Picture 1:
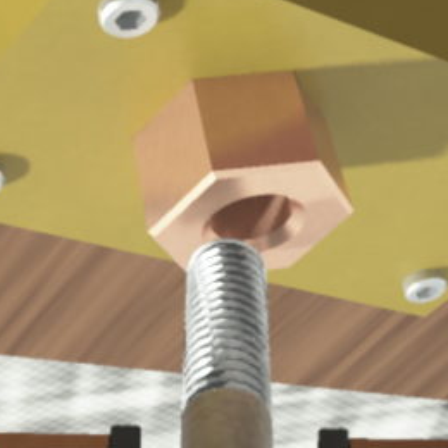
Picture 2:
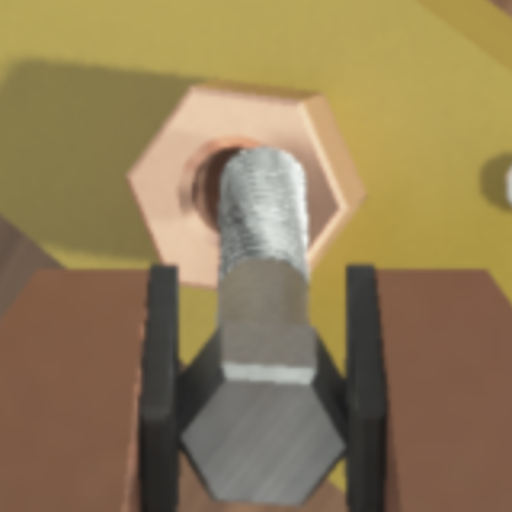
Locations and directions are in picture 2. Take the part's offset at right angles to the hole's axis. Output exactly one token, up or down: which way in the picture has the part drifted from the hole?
up
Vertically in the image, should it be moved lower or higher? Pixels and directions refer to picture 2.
Lower
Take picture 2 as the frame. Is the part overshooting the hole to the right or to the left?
right
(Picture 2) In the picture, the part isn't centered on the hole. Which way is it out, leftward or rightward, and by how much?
Rightward, 2.6 mm
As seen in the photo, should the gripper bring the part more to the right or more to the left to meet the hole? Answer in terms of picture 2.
It should bring it more to the left.
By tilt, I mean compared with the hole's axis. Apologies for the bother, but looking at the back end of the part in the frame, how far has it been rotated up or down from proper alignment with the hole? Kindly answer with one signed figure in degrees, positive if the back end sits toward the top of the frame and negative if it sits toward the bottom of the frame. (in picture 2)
-23°
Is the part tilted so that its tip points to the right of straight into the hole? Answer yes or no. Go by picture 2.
no
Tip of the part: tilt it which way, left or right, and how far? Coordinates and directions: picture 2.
11° to the right
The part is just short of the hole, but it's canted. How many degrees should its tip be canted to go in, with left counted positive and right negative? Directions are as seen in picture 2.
-11°
